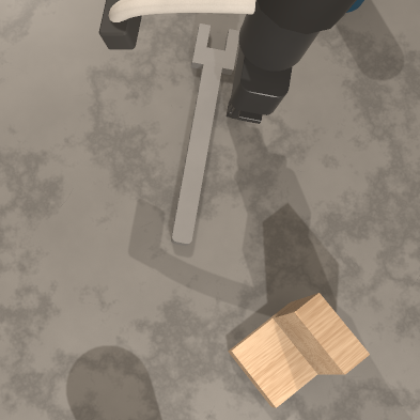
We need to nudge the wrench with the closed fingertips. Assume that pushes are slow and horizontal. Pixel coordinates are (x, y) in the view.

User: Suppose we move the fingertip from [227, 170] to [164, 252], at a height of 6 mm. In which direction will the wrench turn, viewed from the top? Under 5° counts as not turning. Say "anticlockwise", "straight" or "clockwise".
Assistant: clockwise
